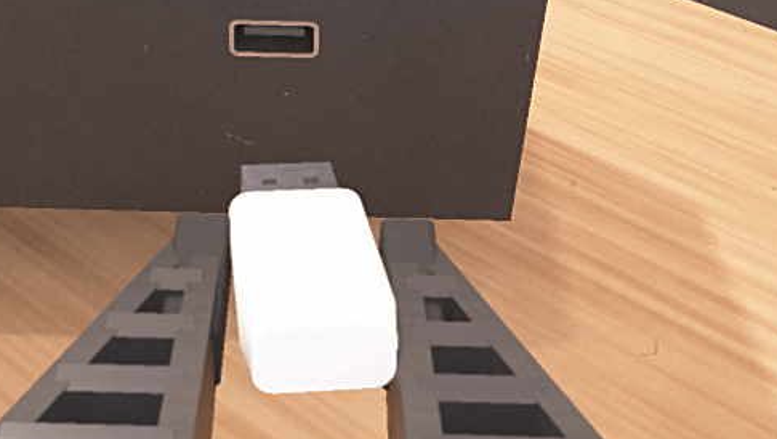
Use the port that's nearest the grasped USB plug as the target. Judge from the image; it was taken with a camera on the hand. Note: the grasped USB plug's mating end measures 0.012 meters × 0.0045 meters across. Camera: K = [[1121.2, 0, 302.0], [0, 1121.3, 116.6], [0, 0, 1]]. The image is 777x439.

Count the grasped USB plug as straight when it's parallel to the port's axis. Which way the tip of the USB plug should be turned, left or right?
It should be turned to the right.

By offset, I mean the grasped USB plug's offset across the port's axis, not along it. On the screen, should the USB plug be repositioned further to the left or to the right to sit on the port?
It should be repositioned further to the left.

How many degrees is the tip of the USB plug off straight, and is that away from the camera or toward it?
14°, away from the camera

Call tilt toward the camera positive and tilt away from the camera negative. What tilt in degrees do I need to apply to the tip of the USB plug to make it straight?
+14°
